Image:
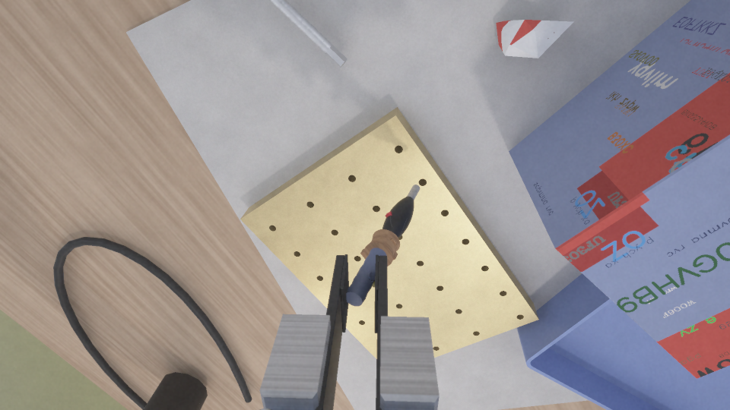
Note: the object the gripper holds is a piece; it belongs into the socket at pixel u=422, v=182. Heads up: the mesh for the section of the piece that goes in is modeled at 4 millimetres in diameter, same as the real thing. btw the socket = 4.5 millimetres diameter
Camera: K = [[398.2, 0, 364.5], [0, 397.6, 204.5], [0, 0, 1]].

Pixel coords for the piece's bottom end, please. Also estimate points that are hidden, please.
(416, 187)
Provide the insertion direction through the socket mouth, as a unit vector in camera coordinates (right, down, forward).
[0.13, -0.50, 0.86]
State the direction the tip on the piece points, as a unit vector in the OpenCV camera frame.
[0.37, -0.51, 0.77]
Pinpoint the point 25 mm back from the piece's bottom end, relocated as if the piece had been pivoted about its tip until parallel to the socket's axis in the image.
(415, 213)
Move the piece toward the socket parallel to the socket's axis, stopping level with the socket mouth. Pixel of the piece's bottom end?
(416, 168)
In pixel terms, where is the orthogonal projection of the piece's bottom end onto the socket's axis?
(422, 203)
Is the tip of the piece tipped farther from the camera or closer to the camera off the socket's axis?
Closer
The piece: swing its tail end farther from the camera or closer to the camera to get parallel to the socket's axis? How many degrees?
2° closer
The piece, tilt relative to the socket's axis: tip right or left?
Right
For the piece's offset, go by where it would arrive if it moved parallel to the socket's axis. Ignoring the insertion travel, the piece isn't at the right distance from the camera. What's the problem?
It's too close to the camera.
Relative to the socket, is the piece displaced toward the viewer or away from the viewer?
Toward the viewer
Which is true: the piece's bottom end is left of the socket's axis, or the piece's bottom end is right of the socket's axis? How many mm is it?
3 mm left
